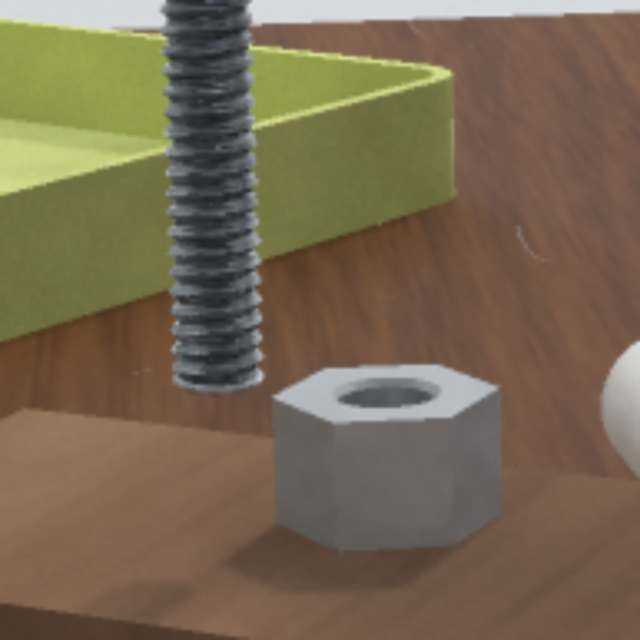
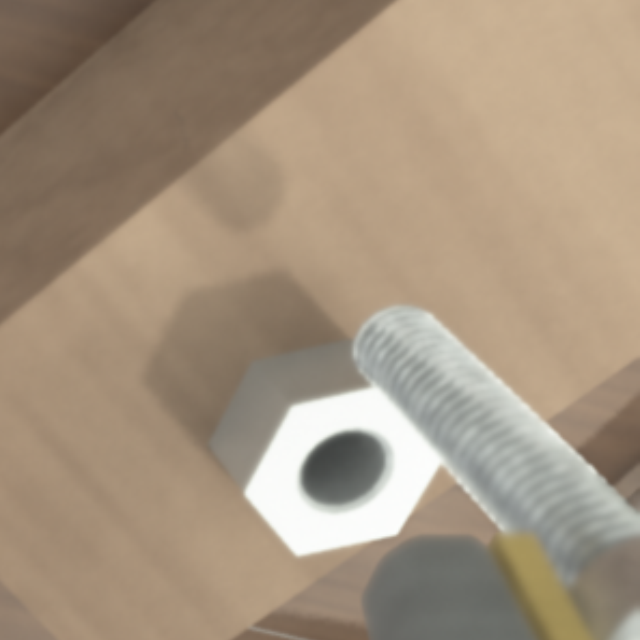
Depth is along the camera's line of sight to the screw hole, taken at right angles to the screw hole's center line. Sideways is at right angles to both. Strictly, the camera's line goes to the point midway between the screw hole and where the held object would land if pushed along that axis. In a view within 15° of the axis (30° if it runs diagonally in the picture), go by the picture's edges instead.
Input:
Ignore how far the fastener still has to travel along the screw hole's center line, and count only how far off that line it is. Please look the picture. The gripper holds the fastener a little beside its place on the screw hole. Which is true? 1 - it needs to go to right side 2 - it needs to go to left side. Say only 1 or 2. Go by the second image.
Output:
2

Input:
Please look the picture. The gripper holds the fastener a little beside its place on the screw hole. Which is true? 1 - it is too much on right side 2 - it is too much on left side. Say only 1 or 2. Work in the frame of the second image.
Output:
1

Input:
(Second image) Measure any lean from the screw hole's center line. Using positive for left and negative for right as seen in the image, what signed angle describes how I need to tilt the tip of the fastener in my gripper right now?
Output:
2°

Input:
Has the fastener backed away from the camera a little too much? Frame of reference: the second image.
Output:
No

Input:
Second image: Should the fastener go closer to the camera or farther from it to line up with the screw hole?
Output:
Farther

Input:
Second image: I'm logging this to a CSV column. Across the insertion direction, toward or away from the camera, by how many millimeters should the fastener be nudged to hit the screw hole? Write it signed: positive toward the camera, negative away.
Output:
-7.8
